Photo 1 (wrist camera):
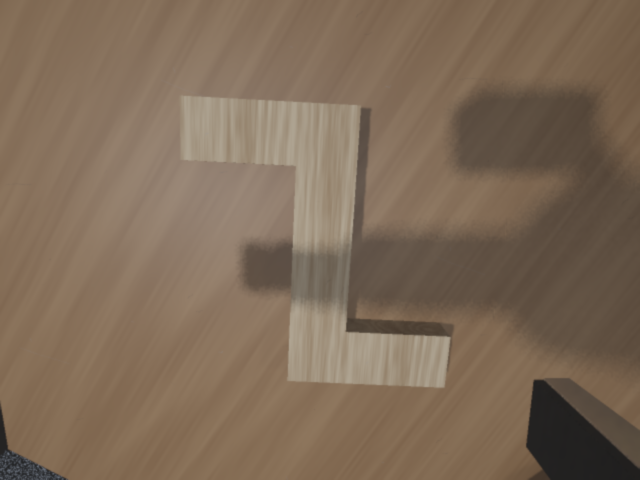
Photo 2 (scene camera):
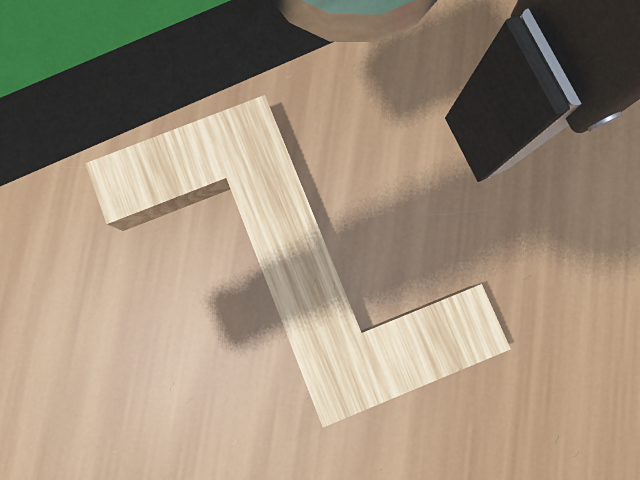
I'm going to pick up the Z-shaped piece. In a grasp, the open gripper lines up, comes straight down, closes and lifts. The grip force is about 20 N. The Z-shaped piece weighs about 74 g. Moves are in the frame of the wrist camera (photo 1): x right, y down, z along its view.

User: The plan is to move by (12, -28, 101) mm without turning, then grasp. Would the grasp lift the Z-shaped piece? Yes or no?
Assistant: No

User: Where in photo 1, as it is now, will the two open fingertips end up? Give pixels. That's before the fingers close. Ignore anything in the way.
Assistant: (209, 253) and (434, 253)

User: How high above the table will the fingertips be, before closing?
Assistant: 23 mm

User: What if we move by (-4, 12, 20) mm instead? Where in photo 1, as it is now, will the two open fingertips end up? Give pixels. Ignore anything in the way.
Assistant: (51, 424) and (468, 424)

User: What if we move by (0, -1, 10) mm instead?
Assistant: (40, 391) and (504, 390)

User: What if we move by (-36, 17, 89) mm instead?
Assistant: (91, 359) and (334, 359)
